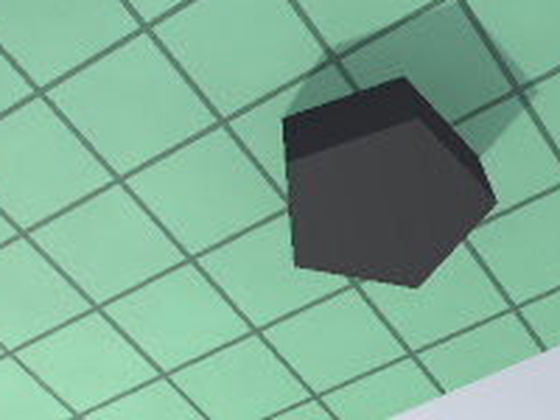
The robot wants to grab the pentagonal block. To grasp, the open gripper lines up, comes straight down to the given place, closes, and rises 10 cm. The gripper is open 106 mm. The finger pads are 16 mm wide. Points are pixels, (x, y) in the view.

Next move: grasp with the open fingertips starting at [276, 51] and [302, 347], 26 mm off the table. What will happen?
The fingers miss it, and close on air.
